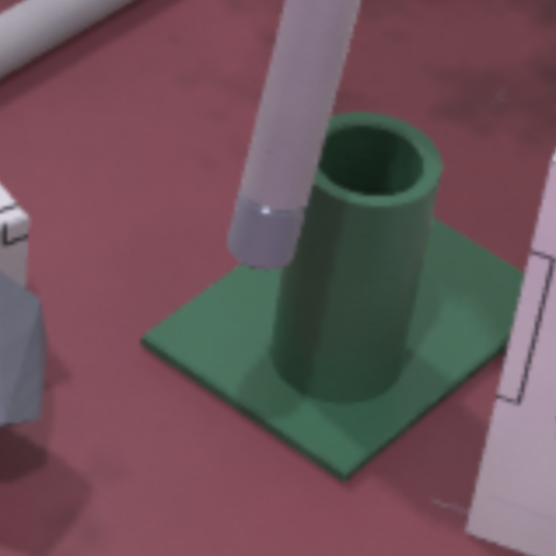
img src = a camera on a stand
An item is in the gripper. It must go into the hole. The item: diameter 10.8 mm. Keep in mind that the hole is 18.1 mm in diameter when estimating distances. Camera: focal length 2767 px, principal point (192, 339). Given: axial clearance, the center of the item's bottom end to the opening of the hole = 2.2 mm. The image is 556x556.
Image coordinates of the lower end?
(258, 254)
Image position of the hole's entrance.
(370, 158)
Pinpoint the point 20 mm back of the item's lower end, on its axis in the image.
(285, 148)
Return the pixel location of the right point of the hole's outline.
(424, 166)
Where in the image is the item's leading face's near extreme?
(256, 269)
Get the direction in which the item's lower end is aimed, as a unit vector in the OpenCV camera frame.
[-0.19, 0.80, 0.56]
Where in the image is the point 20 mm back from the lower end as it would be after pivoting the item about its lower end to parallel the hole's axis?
(272, 158)
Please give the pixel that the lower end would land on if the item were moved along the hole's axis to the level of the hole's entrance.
(257, 264)
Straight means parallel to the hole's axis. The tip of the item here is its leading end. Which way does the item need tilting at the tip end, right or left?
Right
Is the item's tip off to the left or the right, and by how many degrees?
The left, 5.1°
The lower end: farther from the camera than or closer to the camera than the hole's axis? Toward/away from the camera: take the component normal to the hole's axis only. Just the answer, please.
closer
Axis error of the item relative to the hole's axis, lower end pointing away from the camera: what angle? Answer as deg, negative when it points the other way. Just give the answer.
-9.9
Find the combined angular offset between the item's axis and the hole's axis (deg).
11.1
